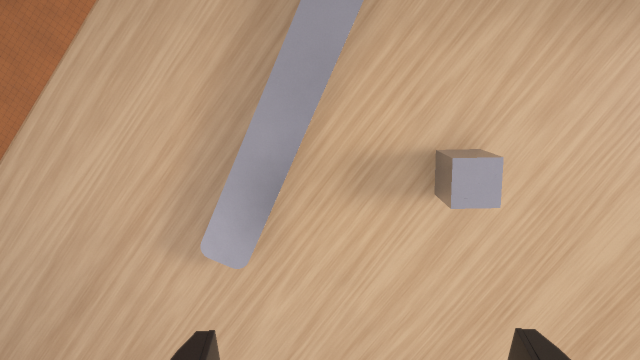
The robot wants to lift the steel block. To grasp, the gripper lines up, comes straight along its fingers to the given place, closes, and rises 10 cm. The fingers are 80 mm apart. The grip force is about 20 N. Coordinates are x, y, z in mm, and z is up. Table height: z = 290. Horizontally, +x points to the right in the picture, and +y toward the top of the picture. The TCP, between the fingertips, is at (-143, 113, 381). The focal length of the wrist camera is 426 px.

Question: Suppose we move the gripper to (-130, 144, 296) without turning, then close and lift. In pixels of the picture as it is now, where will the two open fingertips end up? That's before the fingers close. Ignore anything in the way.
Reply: (290, 176) and (466, 174)

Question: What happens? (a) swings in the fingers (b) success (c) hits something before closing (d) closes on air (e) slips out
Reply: c
